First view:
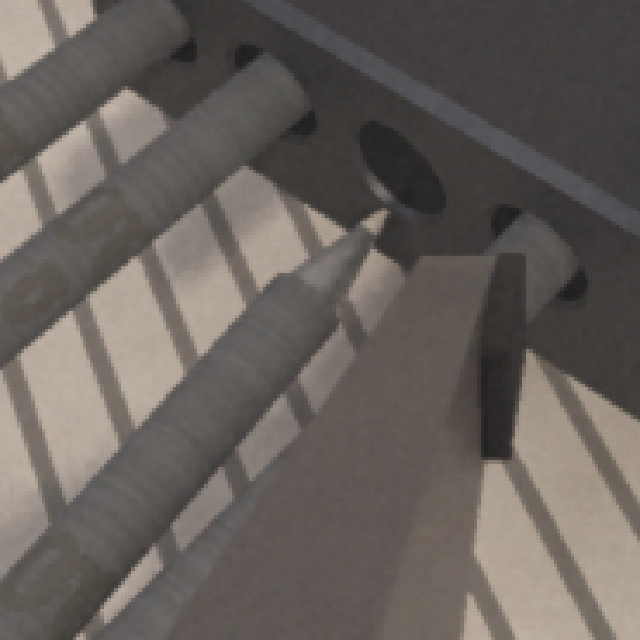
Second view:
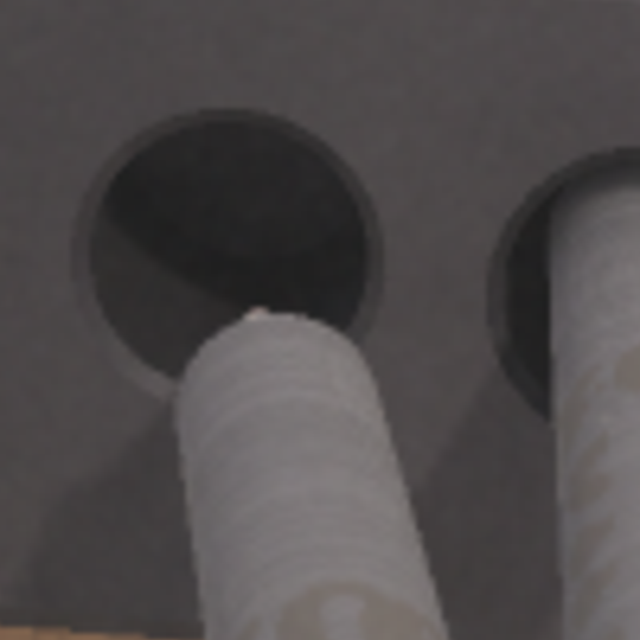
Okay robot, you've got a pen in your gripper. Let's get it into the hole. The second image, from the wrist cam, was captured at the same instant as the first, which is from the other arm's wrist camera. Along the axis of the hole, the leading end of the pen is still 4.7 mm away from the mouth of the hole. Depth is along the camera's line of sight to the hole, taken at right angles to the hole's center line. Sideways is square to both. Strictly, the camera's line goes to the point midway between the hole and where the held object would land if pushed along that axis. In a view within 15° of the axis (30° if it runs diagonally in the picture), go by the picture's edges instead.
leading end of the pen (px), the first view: (385, 211)
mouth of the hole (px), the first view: (397, 173)
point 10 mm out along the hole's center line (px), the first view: (343, 222)
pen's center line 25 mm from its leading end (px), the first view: (260, 354)
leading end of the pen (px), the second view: (257, 319)
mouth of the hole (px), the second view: (227, 262)
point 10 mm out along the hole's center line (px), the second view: (216, 312)
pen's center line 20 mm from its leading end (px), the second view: (282, 433)
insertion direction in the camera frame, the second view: [0.01, -0.32, 0.95]
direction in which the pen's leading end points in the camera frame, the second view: [-0.11, -0.33, 0.94]
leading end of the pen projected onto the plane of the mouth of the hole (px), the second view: (262, 295)
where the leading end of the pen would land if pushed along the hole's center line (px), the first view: (409, 189)
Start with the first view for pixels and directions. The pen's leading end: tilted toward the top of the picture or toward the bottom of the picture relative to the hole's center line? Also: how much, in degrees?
up, 6°
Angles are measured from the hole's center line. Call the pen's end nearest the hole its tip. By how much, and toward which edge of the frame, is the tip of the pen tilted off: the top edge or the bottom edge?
6° toward the top edge
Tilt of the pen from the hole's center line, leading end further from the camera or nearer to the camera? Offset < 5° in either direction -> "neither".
neither
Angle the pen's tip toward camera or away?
toward
